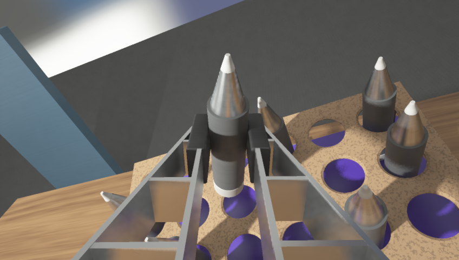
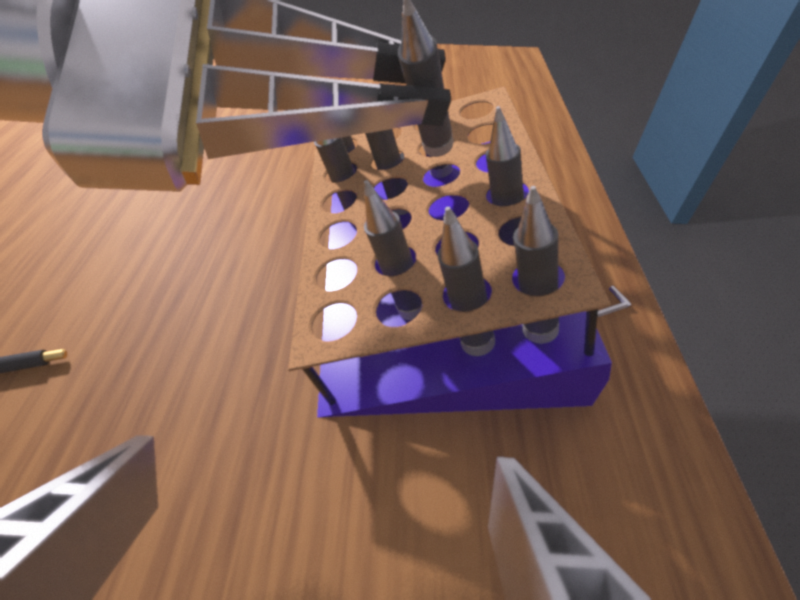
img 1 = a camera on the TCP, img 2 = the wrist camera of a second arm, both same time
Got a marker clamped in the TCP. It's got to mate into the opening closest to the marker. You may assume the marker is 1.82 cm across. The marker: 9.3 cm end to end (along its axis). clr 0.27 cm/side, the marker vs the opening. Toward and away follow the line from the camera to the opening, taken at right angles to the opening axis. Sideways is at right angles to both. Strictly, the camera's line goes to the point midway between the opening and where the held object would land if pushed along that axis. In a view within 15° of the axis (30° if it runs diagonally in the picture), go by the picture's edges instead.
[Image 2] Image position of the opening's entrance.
(441, 173)
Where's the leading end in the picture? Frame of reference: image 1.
(228, 184)
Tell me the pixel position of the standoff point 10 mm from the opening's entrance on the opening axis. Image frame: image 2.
(438, 159)
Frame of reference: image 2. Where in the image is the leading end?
(438, 145)
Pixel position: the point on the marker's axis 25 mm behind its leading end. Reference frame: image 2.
(431, 115)
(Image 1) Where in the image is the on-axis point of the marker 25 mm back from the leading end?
(228, 161)
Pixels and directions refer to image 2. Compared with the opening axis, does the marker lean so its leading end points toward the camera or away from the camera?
Away
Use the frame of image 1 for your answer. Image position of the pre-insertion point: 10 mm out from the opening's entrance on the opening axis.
(234, 194)
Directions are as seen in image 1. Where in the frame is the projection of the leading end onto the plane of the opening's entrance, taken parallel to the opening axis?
(239, 197)
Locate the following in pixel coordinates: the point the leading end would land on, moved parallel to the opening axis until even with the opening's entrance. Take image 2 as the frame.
(444, 172)
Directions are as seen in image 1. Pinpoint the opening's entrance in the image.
(239, 200)
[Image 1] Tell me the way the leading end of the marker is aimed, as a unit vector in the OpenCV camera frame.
[0.00, 0.65, 0.76]
